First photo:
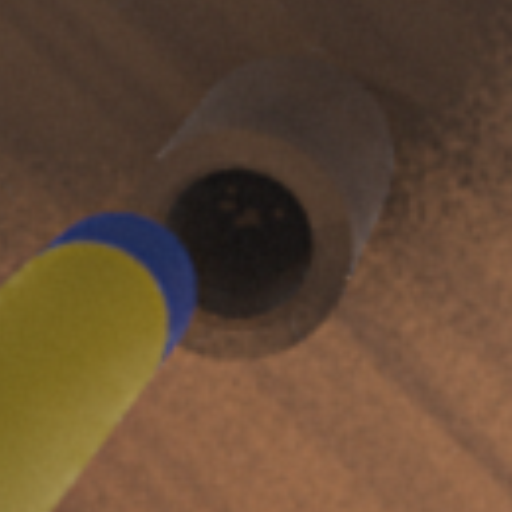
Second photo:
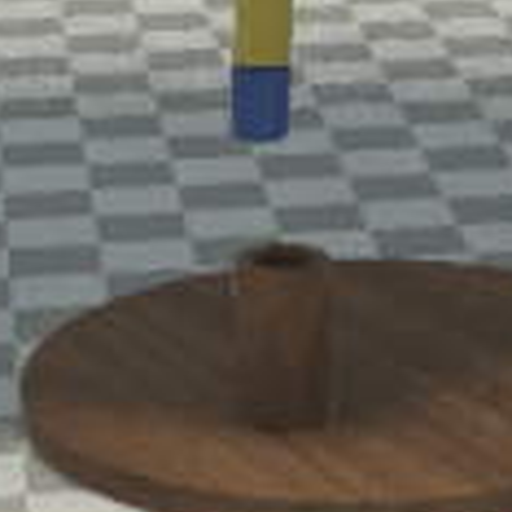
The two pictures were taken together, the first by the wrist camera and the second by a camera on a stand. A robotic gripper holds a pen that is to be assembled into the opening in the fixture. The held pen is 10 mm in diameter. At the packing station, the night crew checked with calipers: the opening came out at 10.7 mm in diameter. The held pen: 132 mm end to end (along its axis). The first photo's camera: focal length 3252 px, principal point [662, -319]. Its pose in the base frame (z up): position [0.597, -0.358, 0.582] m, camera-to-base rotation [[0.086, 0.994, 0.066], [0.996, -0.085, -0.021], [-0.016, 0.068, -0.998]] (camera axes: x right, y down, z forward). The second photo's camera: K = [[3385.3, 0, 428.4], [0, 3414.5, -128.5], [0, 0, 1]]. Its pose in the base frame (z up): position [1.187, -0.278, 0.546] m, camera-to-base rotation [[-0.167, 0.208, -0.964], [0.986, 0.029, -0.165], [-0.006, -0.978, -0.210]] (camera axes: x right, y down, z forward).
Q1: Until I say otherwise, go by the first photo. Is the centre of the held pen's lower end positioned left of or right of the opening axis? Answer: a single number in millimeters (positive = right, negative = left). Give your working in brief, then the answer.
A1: Leading end at [118, 288], opening at [235, 246]
Gap along the axis ≈ 20.2 mm
Pushed straight in, it lands at [172, 214]
Its miss has a component of 63.4 px left
Scale that way ≈ 14.42 px/mm
Offset = 63.4 / 14.42 = 4.4 mm
Final answer: -4.4

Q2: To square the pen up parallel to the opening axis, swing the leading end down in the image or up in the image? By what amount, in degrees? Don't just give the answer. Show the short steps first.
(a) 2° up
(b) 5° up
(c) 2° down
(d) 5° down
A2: Leading end at [118, 288]
30 mm back along its center line: [30, 383]
If it were straight, that would be at [17, 430]
The difference has a component of 46.2 px up in the image
At about 18.28 px/mm, that's 46.2 / 18.28 = 2.5 mm
Its tail end leans asin(2.5 / 30) = 5° that way, so its leading end points down in the image
Final answer: b

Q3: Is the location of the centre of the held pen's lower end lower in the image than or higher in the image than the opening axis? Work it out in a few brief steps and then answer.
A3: Leading end at [118, 288], opening at [235, 246]
Gap along the axis ≈ 20.2 mm
Pushed straight in, it lands at [172, 214]
Its miss has a component of 31.4 px up in the image
Scale that way ≈ 14.26 px/mm
Offset = 31.4 / 14.26 = 2.2 mm
Final answer: Higher
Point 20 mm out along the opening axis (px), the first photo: [189, 322]
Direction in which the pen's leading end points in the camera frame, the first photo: [-0.01, 0.02, 1.00]
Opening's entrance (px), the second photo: [282, 257]
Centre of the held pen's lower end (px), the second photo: [259, 137]
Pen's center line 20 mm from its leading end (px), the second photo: [263, 21]
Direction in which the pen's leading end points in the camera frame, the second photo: [-0.04, 0.99, 0.14]
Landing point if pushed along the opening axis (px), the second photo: [261, 251]
